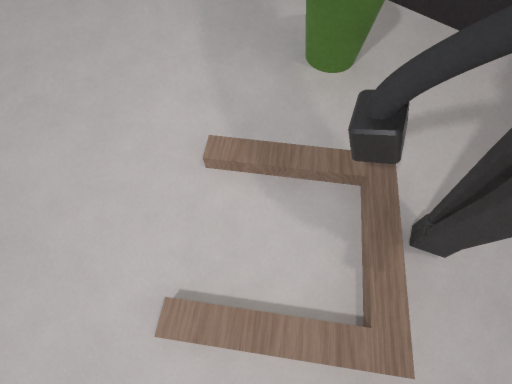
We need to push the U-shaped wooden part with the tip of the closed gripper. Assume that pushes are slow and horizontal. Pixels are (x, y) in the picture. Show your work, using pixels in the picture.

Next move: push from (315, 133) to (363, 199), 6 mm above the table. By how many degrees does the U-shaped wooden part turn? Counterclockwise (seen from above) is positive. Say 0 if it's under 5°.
Center of mass: (314, 239)
Looking along the push, its line passes 54 mm left of the center of mass.
Pushing on the left turns it clockwise.
Answer: -18
